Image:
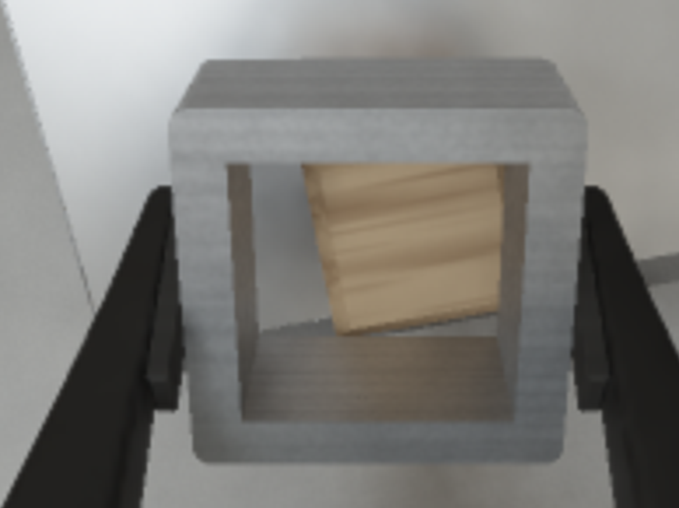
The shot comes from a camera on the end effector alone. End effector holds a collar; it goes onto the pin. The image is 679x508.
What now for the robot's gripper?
Tilt the collar's tail end 4 degrees right, pivoting on its leading end. Turn it 10 degrees counterclockwise, as seen from its tail end. Shift the collar 4 mm right and 4 mm to the far side. Then push it straight on.
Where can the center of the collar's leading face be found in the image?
(377, 225)
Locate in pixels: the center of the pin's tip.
(419, 238)
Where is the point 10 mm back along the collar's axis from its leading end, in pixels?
(377, 262)
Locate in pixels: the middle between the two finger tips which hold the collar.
(377, 200)
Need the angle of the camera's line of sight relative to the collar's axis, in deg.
23 degrees
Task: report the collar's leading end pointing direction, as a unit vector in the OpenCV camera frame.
[0.00, -0.40, 0.91]
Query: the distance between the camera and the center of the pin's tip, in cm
13.1 cm
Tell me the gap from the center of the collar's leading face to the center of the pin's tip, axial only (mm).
4 mm
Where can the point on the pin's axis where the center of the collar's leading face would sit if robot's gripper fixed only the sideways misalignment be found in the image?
(423, 251)
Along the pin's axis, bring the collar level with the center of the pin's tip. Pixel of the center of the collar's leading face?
(375, 213)
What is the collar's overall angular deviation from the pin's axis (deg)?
5 degrees
